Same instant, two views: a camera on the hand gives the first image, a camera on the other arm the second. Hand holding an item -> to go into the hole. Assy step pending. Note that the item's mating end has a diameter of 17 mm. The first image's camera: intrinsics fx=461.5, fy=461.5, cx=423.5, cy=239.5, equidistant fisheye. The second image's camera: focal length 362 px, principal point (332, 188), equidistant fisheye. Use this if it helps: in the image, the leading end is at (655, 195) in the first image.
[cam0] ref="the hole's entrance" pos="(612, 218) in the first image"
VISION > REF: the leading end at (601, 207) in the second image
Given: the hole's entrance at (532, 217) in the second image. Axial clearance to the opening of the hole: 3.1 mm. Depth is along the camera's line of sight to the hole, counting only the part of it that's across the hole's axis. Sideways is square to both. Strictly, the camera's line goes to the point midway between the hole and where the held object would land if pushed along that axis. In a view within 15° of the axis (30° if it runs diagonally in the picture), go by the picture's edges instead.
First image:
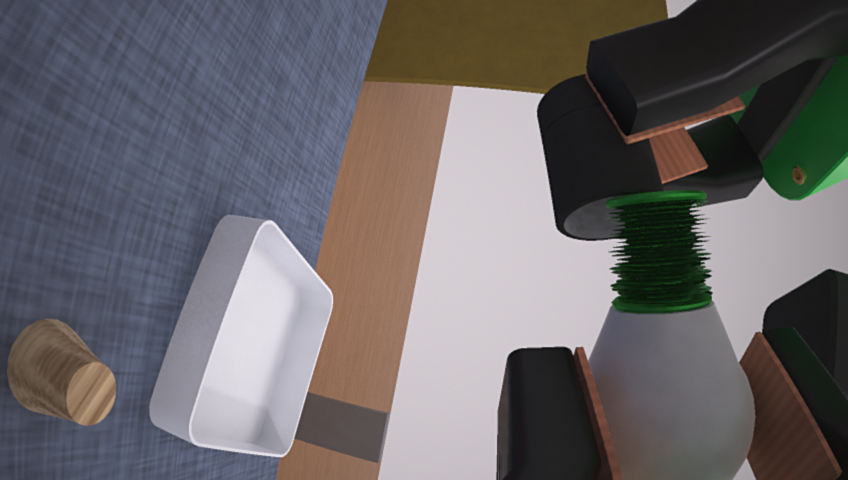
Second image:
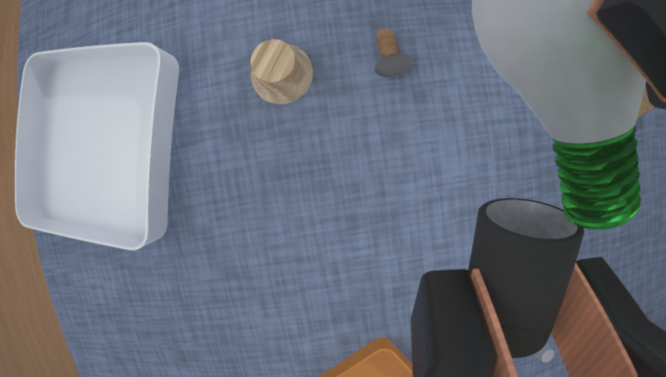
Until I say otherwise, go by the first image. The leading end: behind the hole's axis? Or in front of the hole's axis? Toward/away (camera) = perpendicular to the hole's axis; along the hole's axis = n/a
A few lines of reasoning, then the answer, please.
The first image: leading end at (655, 195), hole at (612, 218)
The second image: leading end at (601, 207), hole at (532, 217)
Let g be the gap along the axis, d the offset away from the first image's camera, and s the offset to the right in the first image
s ≈ 8.2 mm
In the first image it looks -2.2 mm out along the axis: 0.92 g + 0.39 d - 0.02 s = -2.2
In the second image it looks 4.7 mm out along the axis: 0.94 g - 0.28 d - 0.21 s = 4.7
Solving: g = 3.1 mm, d = -12.5 mm
Answer: In front
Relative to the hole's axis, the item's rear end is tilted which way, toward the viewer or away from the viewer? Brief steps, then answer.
If it were straight, the item would be seen about 66° from end-on
It's seen about 86° from end-on
Its rear end leans 86 - 66 = 20° away from the viewer, so its leading end points toward the viewer
Answer: Away
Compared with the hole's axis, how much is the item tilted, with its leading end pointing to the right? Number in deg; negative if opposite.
8
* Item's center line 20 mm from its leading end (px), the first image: (662, 323)
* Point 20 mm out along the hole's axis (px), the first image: (630, 325)
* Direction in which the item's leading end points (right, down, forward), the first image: [-0.07, -1.00, 0.01]
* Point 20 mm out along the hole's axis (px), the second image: (548, 111)
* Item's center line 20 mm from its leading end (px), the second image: (589, 108)
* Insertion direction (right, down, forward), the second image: [0.00, 0.95, 0.33]
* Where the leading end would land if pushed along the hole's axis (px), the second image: (598, 222)
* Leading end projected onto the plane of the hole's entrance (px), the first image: (651, 178)
